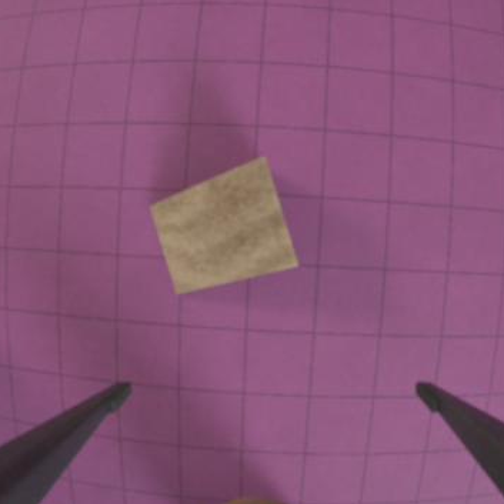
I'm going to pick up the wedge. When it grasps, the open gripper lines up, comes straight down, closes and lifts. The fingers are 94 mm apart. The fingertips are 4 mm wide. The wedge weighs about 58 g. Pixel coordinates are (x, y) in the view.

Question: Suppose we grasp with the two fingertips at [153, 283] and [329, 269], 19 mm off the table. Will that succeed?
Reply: No
